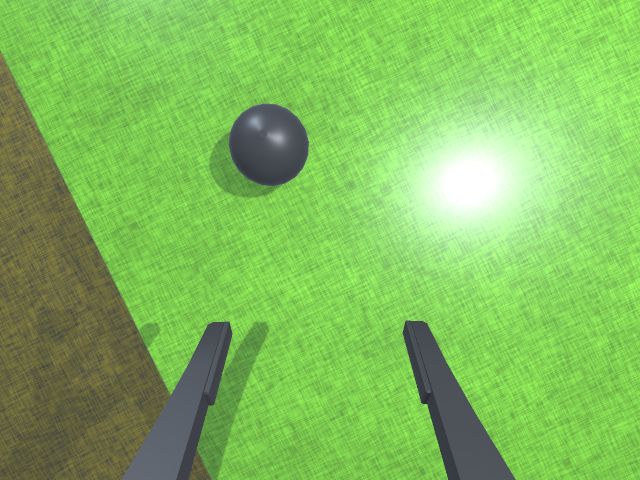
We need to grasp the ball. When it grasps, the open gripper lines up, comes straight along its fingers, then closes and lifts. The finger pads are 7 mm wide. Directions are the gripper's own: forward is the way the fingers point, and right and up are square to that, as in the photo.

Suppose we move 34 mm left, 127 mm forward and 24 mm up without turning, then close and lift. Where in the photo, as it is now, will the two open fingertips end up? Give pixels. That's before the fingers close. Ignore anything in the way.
(215, 148) and (314, 148)

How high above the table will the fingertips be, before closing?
33 mm

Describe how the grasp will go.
It's held firmly, and lifts cleanly.

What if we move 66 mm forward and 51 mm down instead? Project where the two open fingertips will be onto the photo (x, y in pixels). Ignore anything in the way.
(266, 295) and (368, 294)

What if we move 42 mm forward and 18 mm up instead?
(245, 225) and (388, 225)

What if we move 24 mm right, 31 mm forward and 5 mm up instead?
(297, 263) and (442, 262)

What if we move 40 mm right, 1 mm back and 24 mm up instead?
(339, 282) and (534, 281)

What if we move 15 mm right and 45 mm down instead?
(279, 390) and (420, 389)

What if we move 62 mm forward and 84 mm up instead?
(231, 53) and (401, 53)

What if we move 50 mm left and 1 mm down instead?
(98, 329) and (271, 328)

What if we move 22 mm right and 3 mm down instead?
(290, 331) and (459, 330)
